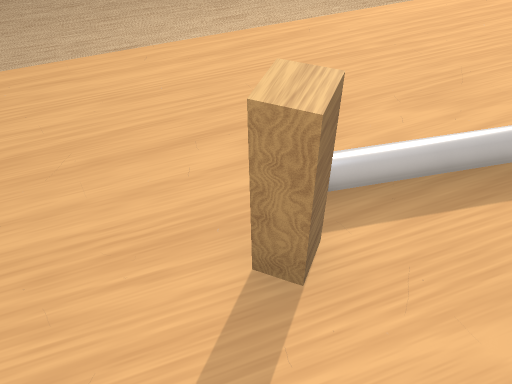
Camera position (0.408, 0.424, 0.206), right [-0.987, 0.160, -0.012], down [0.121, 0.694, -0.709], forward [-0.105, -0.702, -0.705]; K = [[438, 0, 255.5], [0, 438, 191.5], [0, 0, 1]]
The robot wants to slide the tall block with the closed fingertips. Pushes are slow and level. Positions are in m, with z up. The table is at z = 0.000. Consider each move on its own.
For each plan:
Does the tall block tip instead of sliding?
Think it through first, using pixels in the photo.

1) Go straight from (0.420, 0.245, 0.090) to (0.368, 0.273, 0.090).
Center of mass: (291, 185)
Path: (173, 105) to (294, 130)
The push is 0.090 m up, and the edge of the base is 0.015 m past the center of mass.
Tipping takes table friction over about 0.2, and most tables have more.
Answer: Yes

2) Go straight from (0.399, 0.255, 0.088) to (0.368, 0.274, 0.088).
Center of mass: (291, 185)
Path: (220, 117) to (292, 134)
The push is 0.088 m up, and the edge of the base is 0.015 m past the center of mass.
Tipping takes table friction over about 0.2, and most tables have more.
Answer: Yes
